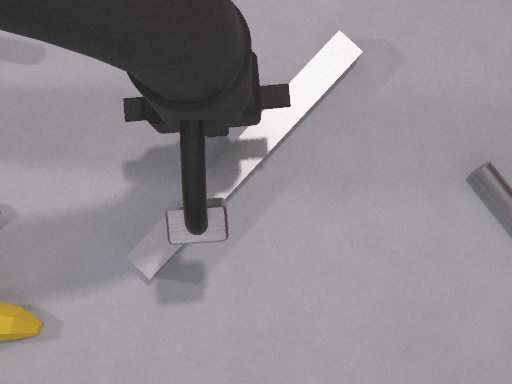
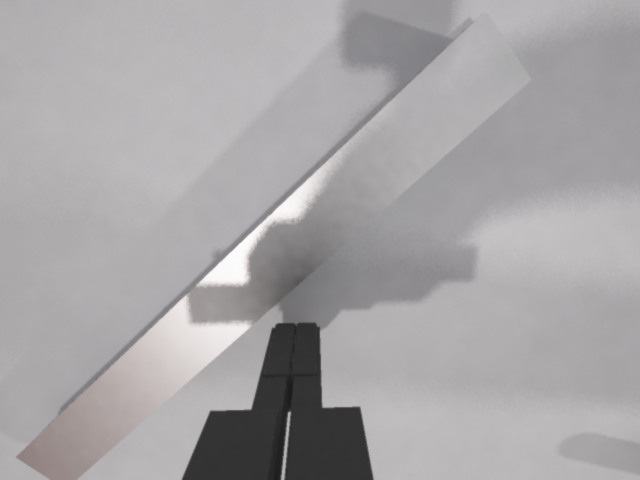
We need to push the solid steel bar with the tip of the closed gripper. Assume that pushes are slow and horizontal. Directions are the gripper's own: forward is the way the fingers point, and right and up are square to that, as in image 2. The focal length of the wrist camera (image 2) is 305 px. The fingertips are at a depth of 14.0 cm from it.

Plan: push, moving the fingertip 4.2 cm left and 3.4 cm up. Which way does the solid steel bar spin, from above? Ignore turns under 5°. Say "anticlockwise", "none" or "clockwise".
clockwise
